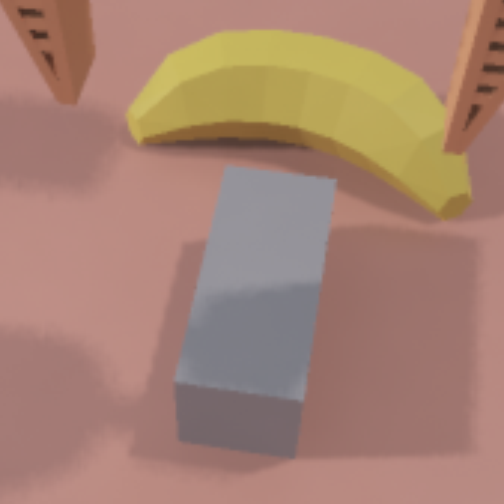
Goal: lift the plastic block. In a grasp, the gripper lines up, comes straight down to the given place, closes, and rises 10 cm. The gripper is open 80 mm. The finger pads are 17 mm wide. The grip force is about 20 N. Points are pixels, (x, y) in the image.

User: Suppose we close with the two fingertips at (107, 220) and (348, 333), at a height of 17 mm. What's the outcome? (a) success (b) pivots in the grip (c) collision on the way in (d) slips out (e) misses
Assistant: a
